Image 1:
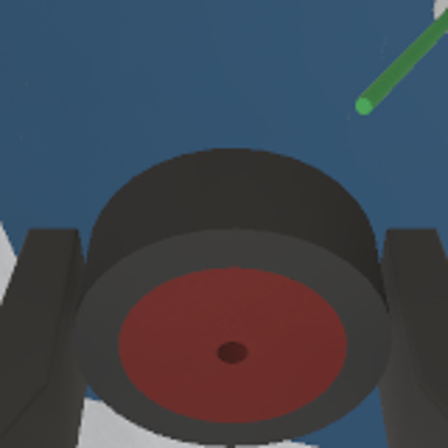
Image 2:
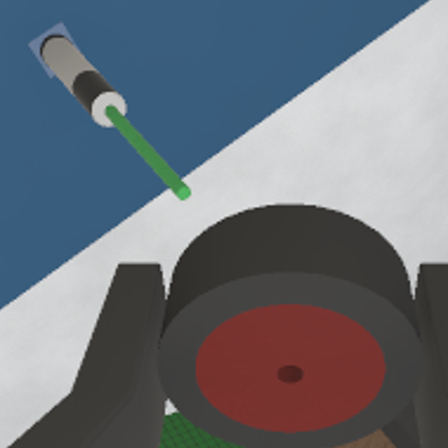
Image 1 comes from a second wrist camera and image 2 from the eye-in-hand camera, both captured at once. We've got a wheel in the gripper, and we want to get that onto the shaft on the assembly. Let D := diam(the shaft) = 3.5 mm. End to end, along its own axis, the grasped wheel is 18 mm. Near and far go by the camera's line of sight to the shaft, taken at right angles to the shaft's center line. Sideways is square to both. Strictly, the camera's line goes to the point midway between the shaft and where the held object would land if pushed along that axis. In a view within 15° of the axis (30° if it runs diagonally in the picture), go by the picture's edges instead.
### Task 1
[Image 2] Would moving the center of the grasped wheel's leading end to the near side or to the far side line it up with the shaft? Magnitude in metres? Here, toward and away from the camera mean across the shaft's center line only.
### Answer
Far side, 0.0037 m
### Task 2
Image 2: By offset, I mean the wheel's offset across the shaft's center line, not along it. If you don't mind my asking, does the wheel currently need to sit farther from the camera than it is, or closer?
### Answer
farther
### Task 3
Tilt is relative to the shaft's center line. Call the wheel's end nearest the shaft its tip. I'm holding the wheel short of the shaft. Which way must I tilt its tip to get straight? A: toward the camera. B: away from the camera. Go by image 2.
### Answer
A
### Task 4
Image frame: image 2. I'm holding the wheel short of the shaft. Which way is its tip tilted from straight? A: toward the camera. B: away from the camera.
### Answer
B
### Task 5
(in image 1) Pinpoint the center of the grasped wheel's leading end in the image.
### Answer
(232, 266)
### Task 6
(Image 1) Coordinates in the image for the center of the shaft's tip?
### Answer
(362, 107)
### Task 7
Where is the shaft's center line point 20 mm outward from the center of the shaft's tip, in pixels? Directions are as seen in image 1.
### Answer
(312, 158)
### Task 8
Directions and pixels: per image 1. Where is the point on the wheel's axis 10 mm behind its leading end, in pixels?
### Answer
(232, 311)
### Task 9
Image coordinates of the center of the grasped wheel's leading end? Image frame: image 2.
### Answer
(290, 302)
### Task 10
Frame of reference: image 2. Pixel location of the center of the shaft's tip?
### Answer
(185, 194)
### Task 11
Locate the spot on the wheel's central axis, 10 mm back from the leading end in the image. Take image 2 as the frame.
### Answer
(290, 339)
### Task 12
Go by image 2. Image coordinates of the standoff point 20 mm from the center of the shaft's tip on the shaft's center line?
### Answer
(225, 239)
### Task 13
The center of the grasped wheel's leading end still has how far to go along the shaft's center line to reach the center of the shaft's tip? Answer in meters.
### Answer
0.0477 m
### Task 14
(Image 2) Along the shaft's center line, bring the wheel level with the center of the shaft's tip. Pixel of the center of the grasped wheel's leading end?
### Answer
(180, 180)
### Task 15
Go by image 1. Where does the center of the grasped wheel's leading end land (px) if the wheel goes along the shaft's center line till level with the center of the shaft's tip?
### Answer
(363, 126)
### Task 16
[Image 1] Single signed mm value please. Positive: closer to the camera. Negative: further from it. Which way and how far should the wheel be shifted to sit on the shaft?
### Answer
2.9
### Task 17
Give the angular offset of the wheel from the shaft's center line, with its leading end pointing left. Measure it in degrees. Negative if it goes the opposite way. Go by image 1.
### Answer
+27
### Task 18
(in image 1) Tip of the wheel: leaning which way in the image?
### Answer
Left
